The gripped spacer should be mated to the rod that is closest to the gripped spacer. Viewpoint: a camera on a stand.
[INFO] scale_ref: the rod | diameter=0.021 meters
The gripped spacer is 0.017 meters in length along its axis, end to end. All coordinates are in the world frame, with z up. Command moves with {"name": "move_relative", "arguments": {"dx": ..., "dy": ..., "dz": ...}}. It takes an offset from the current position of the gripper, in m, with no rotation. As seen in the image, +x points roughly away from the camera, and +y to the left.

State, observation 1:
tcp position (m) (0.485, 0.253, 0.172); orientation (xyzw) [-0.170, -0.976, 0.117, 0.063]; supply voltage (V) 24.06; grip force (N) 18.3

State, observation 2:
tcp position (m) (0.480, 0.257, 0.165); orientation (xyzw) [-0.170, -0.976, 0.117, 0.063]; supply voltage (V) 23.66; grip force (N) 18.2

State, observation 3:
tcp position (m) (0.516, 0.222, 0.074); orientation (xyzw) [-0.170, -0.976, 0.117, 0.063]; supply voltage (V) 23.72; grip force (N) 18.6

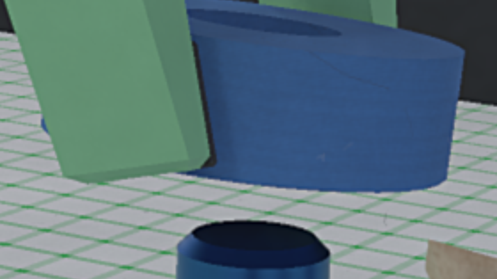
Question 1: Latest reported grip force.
18.6 N
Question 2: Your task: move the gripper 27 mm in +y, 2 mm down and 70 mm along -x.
{"name": "move_relative", "arguments": {"dx": -0.070, "dy": 0.027, "dz": -0.002}}
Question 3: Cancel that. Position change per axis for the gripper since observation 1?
(0.031, -0.031, -0.098)
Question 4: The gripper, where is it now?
(0.516, 0.222, 0.074)
